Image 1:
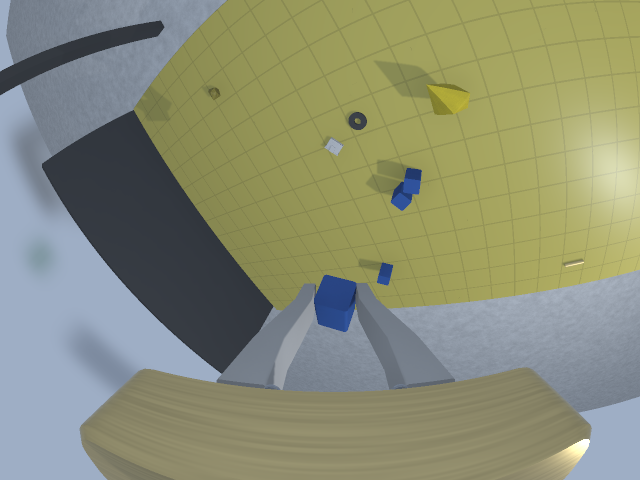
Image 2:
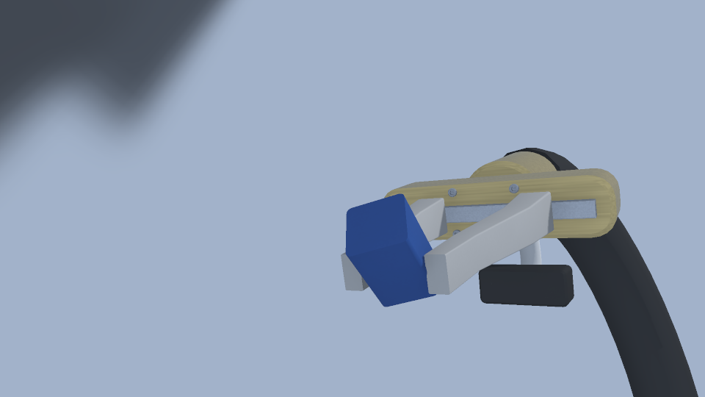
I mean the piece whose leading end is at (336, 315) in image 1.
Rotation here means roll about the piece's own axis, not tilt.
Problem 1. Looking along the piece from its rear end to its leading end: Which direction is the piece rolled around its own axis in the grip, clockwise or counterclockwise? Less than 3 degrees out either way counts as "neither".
Clockwise
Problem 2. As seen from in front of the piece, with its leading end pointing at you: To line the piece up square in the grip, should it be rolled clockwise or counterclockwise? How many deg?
Clockwise, 18 degrees
